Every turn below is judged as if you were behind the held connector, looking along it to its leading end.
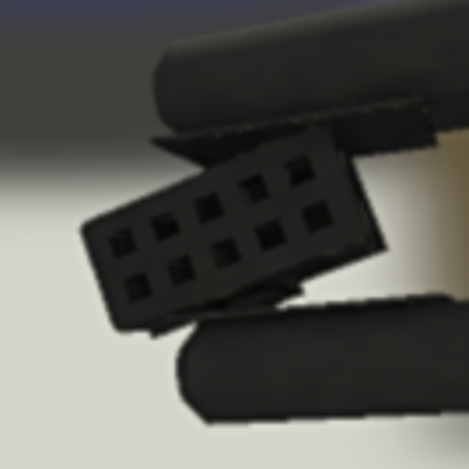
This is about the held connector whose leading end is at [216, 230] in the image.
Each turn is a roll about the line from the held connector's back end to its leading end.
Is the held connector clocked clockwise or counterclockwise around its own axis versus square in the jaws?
clockwise
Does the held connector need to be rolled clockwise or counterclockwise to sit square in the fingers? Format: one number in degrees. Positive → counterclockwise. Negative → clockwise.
+16
